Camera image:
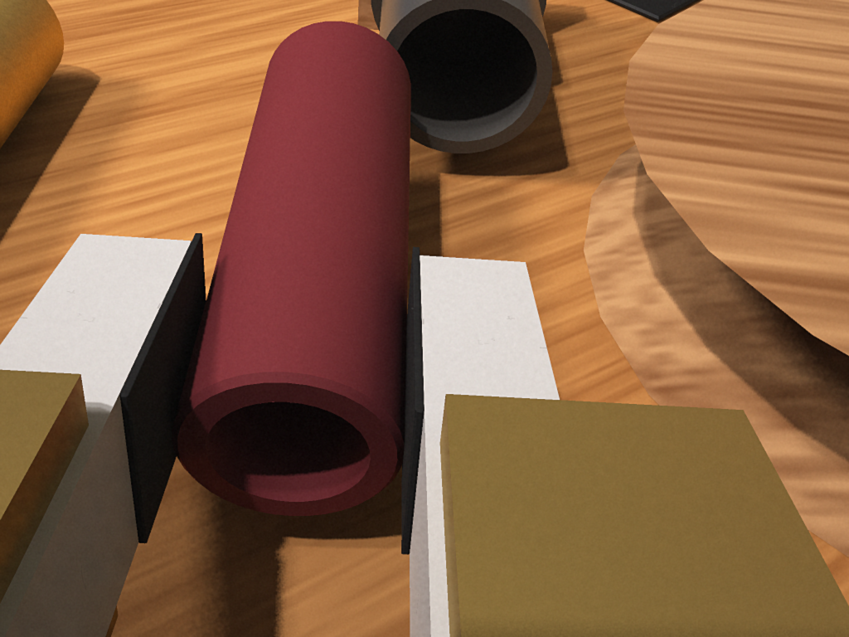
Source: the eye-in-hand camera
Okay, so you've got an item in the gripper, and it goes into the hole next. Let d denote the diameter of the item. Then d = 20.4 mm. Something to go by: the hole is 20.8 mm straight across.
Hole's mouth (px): (464, 79)
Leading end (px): (338, 89)
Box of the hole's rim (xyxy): [391, 9, 537, 141]
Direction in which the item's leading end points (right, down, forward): [0.00, -0.69, 0.72]
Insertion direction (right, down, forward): [0.00, -0.70, 0.72]
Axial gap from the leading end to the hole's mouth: 2.1 mm
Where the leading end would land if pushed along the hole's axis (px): (339, 82)
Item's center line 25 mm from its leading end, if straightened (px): (324, 195)
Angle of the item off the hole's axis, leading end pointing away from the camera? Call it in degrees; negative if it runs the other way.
0
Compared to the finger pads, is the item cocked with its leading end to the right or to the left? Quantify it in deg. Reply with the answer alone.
0 degrees
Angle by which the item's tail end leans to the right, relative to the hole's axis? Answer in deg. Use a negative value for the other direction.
0
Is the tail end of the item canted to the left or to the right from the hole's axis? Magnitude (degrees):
0 degrees
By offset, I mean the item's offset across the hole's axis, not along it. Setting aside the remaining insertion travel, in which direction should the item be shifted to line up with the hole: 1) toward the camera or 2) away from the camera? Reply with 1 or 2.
1
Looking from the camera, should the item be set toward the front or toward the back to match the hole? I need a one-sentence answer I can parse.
It should be set toward the front.
